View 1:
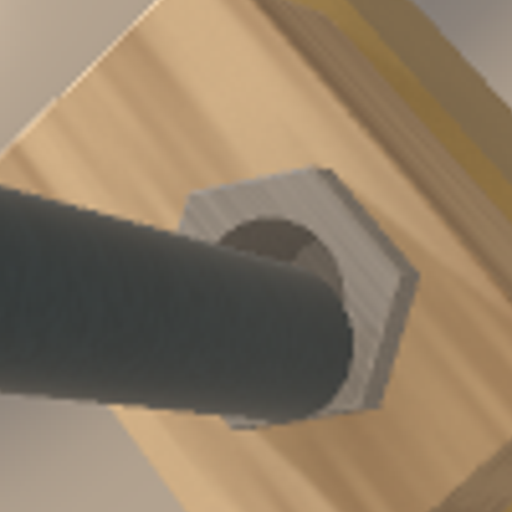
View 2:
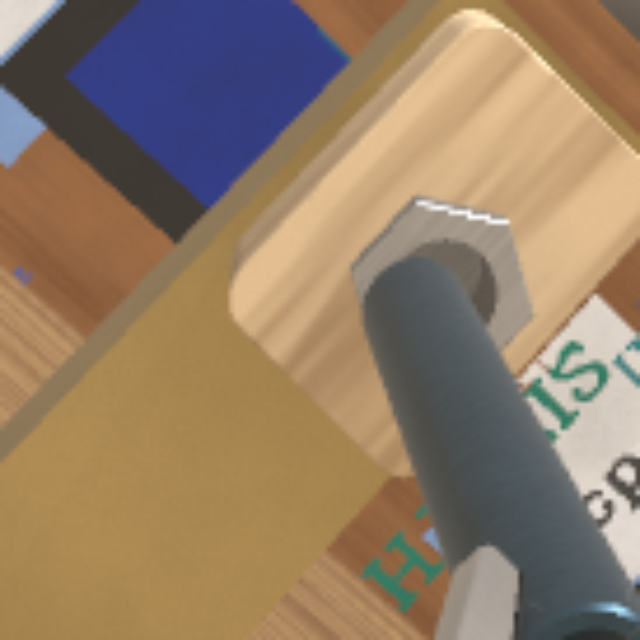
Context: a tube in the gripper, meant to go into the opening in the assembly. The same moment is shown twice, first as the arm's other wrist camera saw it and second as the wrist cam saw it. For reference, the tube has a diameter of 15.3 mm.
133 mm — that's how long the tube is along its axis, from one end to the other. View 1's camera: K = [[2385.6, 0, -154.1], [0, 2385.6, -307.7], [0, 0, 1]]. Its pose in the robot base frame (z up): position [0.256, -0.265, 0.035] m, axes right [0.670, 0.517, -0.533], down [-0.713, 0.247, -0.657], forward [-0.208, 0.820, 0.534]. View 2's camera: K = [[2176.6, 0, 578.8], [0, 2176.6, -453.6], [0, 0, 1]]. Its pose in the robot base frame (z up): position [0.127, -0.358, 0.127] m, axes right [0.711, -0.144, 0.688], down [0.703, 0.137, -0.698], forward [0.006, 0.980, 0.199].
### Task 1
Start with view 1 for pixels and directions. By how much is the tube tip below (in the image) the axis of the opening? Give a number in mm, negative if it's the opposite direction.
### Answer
4.3
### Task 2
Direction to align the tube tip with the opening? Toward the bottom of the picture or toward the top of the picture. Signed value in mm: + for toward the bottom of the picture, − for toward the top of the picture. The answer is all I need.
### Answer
-4.3
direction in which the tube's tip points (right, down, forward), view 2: [-0.18, 0.10, 0.98]
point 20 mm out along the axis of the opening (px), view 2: [455, 324]
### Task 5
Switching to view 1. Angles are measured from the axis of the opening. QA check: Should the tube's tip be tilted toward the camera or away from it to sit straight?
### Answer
The tip should be tilted 2° toward the camera.
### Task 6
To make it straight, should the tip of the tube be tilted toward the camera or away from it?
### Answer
The tip should be tilted 2° toward the camera.
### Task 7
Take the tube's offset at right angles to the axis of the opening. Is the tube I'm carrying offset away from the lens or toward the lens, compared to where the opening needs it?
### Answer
It's offset toward the lens.
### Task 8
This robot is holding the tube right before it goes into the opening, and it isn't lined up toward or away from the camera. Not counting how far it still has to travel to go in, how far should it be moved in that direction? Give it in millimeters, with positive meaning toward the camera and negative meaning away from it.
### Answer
-1.7 mm
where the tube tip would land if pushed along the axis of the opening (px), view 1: [285, 342]
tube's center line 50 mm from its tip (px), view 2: [460, 412]
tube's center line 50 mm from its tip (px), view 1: [77, 303]
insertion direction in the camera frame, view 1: [0.52, 0.25, 0.82]
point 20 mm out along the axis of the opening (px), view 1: [191, 288]
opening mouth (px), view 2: [443, 295]
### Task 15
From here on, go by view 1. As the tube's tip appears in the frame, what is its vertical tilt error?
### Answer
Tip tilted down
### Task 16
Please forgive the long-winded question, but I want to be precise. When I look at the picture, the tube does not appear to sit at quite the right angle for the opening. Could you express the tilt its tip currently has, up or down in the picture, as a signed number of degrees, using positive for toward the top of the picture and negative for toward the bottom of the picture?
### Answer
-2°
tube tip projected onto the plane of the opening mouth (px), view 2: [414, 309]
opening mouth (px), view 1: [270, 296]
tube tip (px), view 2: [415, 312]
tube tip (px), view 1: [278, 341]
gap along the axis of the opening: 1.8 mm
